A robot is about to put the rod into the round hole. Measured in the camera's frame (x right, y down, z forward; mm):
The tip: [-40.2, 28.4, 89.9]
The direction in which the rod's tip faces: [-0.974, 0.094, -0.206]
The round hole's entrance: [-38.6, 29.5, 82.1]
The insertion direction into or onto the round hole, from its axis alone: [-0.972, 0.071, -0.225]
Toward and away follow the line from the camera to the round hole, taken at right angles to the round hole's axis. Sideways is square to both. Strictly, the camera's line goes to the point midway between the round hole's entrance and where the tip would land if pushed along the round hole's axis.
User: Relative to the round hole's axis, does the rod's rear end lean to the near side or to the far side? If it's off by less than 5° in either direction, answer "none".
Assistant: none

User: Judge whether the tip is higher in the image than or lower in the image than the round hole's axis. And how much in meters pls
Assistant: Higher, 0.0033 m

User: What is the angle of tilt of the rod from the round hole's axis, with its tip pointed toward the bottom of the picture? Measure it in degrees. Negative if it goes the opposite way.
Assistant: +1

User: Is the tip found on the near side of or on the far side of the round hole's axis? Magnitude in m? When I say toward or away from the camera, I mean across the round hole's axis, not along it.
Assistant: Far side, 0.0073 m
